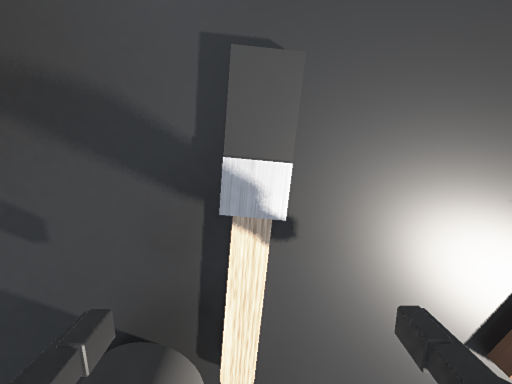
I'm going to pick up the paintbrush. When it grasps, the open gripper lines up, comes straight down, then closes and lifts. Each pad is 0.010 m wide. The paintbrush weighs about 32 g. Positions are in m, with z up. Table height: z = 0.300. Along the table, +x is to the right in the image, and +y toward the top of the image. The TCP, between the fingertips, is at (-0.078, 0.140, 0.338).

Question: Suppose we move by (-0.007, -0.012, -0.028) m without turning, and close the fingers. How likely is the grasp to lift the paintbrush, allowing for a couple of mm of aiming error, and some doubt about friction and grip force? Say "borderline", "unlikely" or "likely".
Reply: borderline

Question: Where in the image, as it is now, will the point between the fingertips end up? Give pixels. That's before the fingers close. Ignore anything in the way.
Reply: (241, 305)
